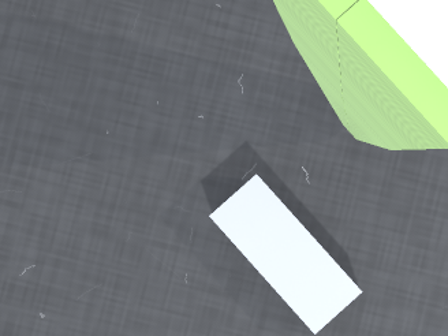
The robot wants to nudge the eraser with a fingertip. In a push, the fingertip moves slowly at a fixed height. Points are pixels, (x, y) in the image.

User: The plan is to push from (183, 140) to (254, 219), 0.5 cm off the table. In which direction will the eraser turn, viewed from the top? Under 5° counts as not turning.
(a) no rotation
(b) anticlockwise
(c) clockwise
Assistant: a
